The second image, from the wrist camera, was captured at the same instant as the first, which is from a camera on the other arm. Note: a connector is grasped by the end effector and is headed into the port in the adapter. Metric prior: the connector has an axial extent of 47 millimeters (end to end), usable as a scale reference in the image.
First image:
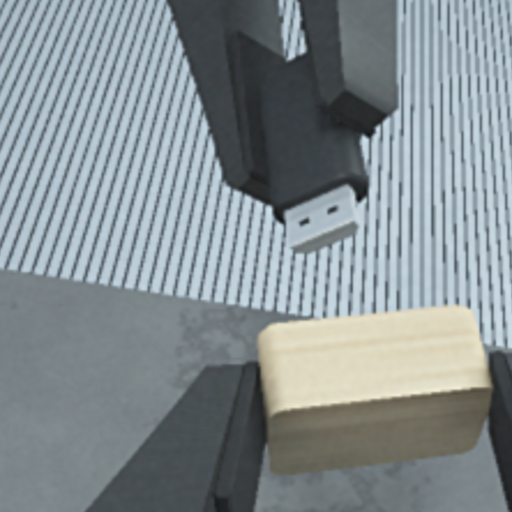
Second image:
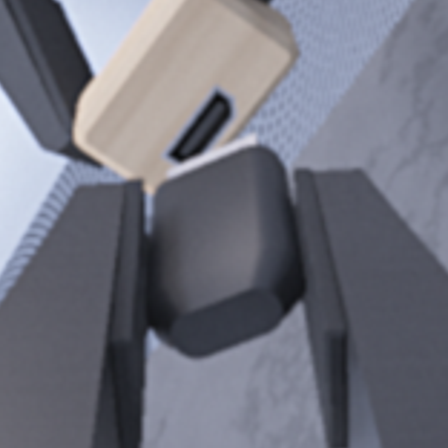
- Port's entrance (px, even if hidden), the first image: (375, 362)
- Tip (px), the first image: (326, 239)
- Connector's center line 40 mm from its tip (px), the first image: (303, 90)
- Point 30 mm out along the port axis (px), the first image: (348, 232)
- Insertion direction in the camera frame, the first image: [0.16, 0.85, -0.50]
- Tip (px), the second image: (217, 164)
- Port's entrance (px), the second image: (202, 131)
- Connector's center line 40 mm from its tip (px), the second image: (224, 295)
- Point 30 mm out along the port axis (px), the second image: (208, 201)
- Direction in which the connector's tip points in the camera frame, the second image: [0.04, -0.42, 0.91]
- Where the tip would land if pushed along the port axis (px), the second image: (211, 103)
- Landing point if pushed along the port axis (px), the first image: (349, 360)

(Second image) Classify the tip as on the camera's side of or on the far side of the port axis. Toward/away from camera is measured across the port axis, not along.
Camera's side

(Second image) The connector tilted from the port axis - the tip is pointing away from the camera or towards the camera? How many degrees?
Towards, 1°

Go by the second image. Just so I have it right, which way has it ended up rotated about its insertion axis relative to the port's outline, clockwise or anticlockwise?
Clockwise

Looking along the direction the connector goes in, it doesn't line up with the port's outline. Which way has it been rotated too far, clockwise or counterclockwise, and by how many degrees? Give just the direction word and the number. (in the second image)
clockwise 29

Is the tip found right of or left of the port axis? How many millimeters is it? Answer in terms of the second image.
Right, 1.9 mm

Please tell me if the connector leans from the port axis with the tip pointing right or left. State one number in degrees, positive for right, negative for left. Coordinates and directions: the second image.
1
